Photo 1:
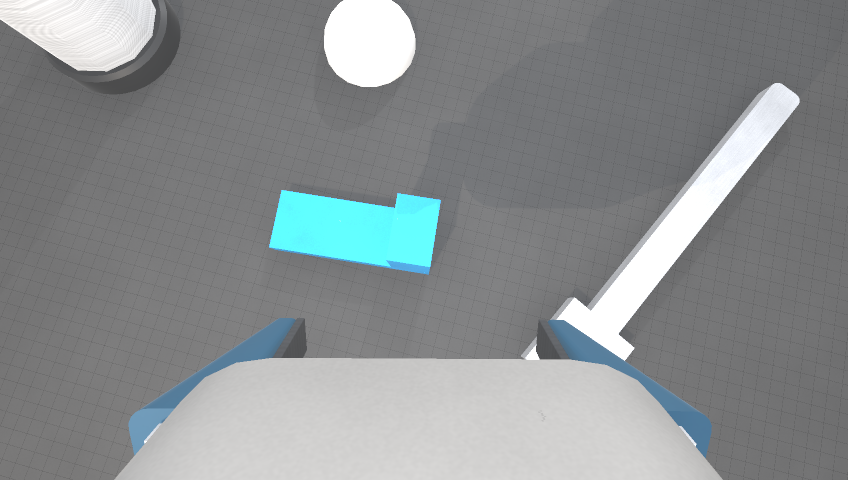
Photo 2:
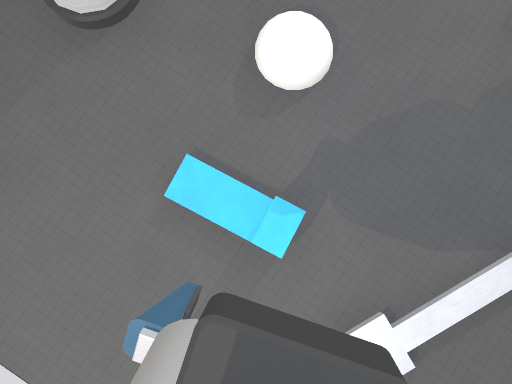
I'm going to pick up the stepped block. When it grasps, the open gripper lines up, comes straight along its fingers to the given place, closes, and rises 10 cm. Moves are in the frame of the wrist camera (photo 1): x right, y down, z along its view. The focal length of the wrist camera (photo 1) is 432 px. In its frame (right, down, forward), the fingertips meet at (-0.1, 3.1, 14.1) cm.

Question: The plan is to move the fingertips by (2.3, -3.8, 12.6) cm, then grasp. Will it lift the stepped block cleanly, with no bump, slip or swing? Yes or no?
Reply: No

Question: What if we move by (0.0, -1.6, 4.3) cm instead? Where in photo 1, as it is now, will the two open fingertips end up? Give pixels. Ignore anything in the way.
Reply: (333, 273) and (510, 274)

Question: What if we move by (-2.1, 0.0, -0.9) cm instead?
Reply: (229, 340) and (476, 341)

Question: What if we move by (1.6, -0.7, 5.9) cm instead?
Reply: (375, 290) and (537, 291)

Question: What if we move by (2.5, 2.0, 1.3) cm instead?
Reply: (386, 382) and (596, 383)
